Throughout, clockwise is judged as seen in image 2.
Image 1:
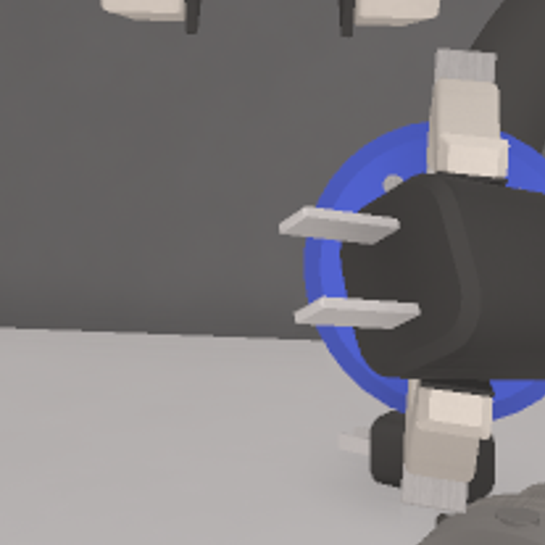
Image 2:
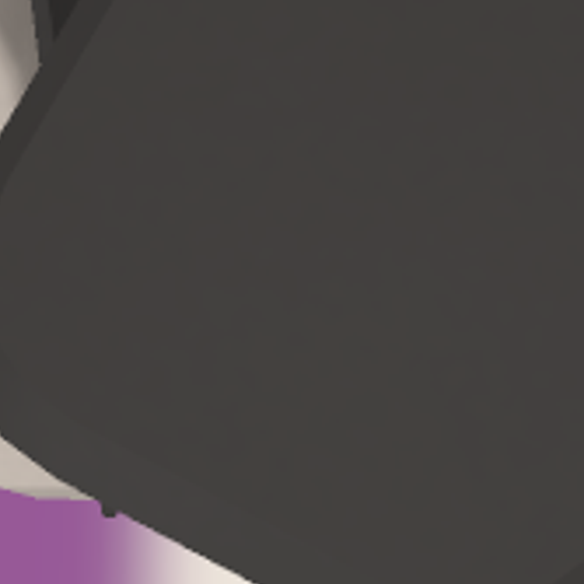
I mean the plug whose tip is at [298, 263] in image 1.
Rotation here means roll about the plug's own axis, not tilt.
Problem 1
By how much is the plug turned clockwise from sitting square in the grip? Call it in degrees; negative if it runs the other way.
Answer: 26
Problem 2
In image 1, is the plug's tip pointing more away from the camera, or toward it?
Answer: toward
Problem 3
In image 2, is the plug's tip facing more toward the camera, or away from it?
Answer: away
